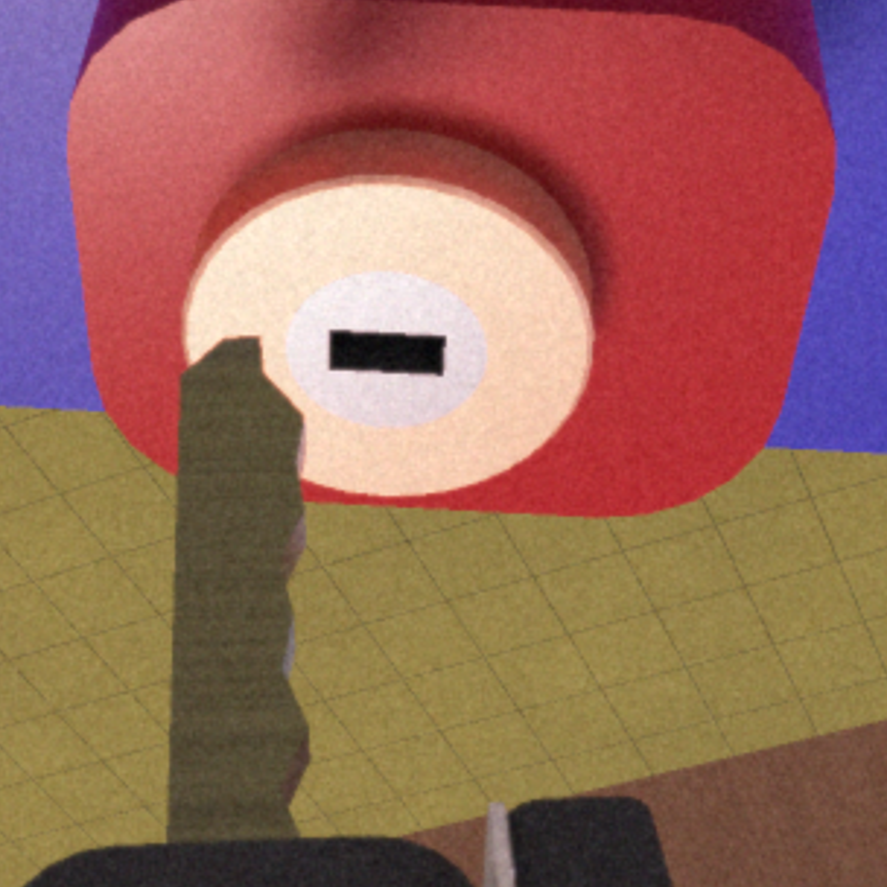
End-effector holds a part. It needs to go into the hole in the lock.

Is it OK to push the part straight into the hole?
No. Tilt the part's tail end 5.9° left, pivoting on its tip. Move the part 8.3 mm right and 8.7 mm farther from the camera. Then slide it straight in.
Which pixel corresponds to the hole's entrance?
(386, 352)
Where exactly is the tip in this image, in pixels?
(243, 354)
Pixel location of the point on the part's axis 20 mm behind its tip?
(244, 632)
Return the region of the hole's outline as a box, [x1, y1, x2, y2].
[328, 328, 446, 375]
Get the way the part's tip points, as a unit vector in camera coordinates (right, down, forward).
[-0.05, -0.76, 0.64]
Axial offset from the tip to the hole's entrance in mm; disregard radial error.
12.0 mm
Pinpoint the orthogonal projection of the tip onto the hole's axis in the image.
(376, 486)
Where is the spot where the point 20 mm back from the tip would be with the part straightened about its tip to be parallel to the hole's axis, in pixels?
(201, 627)
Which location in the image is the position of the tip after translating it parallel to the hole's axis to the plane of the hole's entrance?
(263, 221)
